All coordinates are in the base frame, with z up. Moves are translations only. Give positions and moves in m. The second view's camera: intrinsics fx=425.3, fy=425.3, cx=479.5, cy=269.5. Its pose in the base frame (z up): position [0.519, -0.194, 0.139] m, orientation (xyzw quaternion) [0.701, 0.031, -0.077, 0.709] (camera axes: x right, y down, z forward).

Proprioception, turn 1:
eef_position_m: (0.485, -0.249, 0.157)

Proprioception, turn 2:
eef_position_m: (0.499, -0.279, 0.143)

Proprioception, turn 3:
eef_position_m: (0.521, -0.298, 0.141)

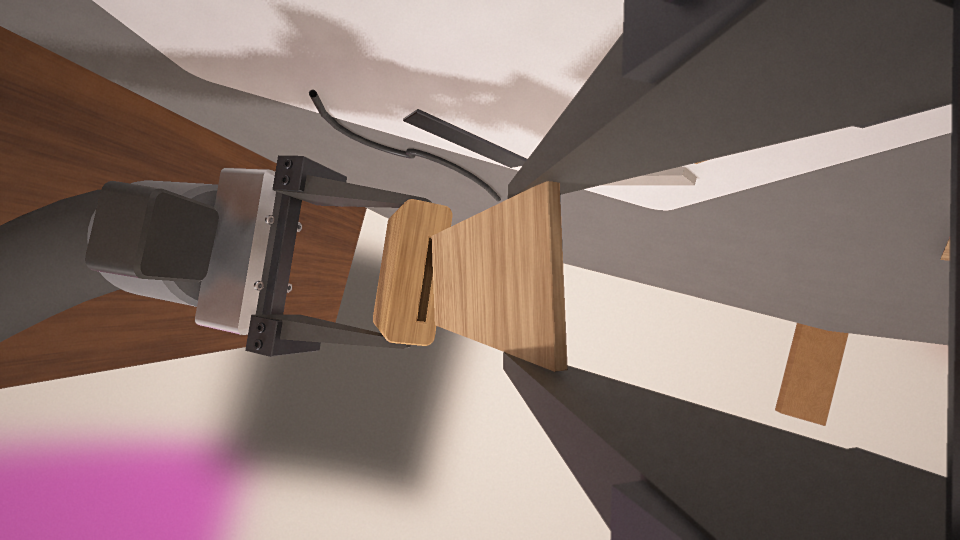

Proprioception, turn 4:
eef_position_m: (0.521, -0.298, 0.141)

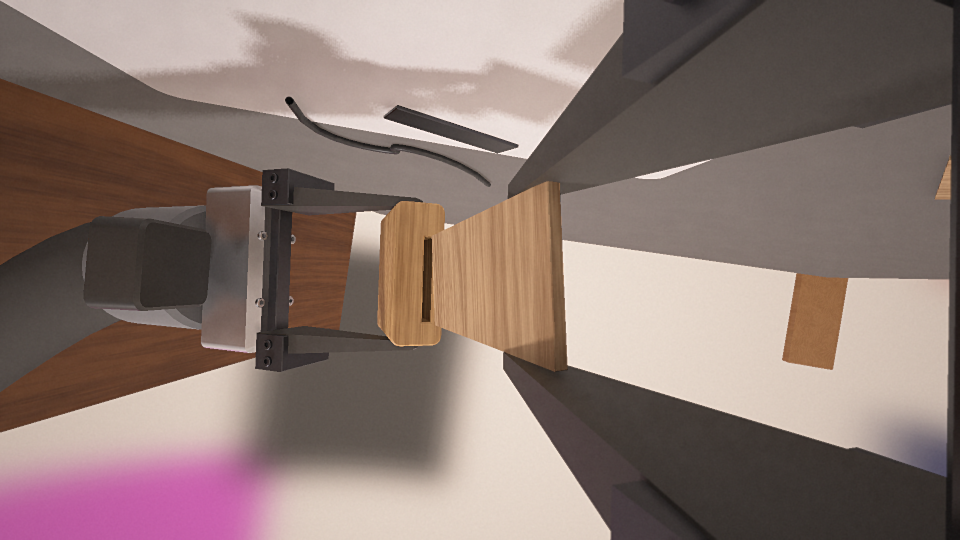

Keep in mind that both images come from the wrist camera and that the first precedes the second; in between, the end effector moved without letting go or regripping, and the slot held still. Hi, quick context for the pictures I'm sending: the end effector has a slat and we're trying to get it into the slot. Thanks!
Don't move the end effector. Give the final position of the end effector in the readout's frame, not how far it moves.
(0.521, -0.298, 0.141)
